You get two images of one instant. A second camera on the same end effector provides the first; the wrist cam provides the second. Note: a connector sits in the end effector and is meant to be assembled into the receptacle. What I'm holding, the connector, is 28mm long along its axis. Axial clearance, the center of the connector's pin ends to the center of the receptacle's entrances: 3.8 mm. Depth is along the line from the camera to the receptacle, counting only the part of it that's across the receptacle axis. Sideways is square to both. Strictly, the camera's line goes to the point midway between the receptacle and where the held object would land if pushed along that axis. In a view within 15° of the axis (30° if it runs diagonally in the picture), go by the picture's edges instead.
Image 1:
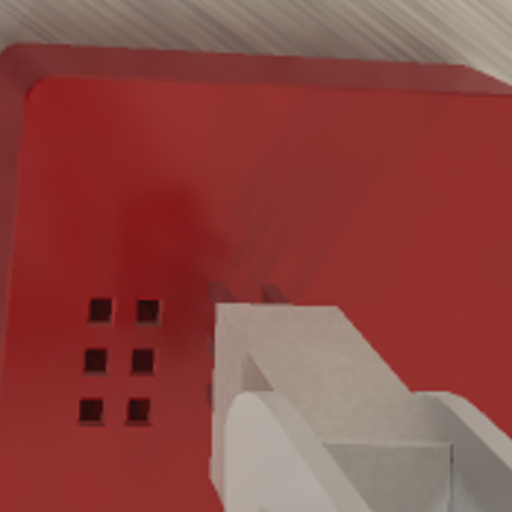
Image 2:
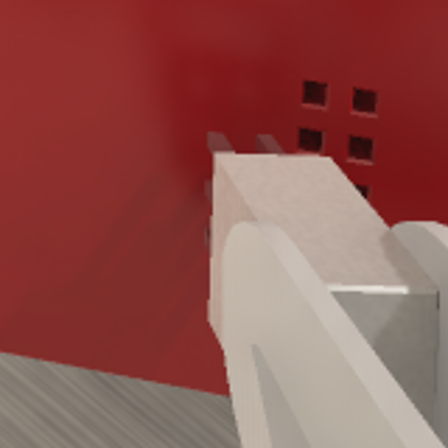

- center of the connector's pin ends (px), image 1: x=240, y=341
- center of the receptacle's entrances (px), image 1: x=121, y=362
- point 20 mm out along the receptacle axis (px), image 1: x=215, y=500
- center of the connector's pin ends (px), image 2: x=237, y=188
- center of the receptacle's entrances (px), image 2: x=336, y=146
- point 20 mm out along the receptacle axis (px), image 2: x=406, y=263
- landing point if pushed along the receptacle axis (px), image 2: x=229, y=169
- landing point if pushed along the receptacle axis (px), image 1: x=221, y=321

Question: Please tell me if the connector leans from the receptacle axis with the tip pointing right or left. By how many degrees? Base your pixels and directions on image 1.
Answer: 6° right

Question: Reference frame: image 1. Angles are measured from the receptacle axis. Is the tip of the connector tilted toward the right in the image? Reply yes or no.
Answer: yes

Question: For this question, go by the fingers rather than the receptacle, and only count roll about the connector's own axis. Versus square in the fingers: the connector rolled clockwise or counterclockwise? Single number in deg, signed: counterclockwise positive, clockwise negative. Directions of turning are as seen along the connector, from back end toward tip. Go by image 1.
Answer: -2

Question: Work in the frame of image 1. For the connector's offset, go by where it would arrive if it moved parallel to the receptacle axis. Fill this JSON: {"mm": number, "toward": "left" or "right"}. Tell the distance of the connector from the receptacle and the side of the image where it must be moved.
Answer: {"mm": 10.7, "toward": "left"}

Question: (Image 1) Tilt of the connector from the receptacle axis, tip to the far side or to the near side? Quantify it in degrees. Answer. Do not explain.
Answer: 6° to the far side

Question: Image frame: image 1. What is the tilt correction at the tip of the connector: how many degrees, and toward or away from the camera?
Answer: 6° toward the camera

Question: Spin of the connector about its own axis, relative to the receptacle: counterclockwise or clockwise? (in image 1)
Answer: counterclockwise

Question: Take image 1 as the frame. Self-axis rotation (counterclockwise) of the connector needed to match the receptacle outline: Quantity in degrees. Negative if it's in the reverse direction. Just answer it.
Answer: -3

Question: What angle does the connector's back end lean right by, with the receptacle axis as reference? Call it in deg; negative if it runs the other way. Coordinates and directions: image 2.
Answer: +7

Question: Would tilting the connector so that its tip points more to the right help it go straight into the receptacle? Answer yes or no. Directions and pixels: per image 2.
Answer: yes
